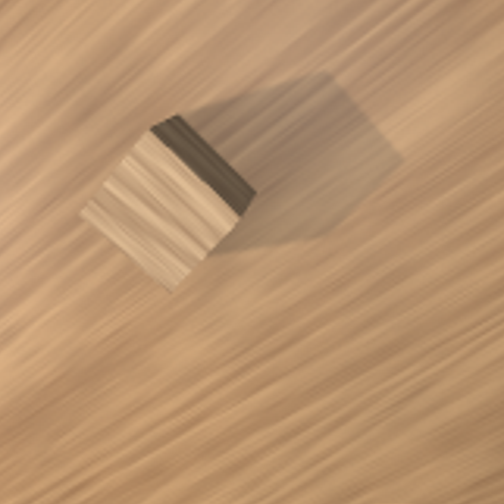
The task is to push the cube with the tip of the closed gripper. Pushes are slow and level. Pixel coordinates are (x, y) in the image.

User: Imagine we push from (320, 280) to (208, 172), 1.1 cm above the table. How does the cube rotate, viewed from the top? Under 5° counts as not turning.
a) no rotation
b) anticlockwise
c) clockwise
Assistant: b
